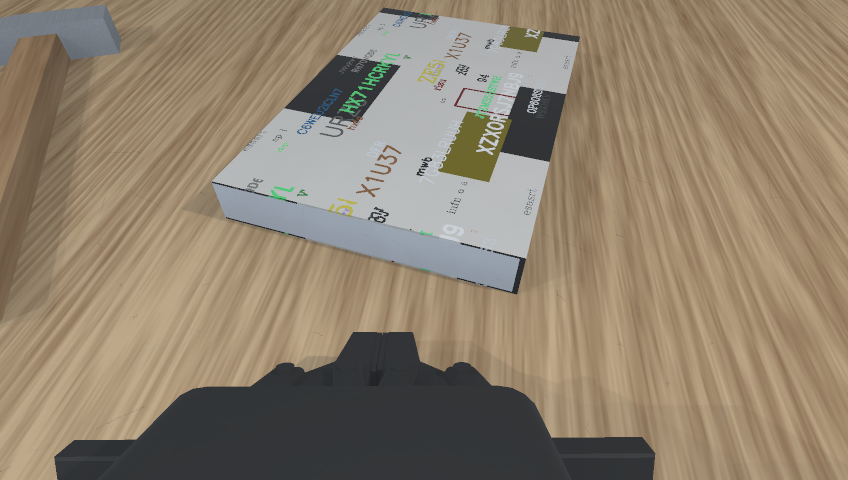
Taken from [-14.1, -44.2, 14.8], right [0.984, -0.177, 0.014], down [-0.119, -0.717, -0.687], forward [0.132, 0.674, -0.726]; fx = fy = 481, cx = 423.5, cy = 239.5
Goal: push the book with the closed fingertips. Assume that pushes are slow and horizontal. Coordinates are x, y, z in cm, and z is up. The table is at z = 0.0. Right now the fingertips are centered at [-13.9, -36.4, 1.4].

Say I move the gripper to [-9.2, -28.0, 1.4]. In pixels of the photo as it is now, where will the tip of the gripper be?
[463, 172]

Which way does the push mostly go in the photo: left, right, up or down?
up

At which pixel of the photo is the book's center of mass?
[432, 112]

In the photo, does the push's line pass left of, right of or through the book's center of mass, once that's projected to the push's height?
Right of it

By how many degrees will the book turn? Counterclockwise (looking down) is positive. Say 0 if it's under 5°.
11

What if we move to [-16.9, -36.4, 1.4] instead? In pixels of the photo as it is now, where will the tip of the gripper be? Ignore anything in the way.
[282, 370]

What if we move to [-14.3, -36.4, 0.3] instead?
[370, 374]
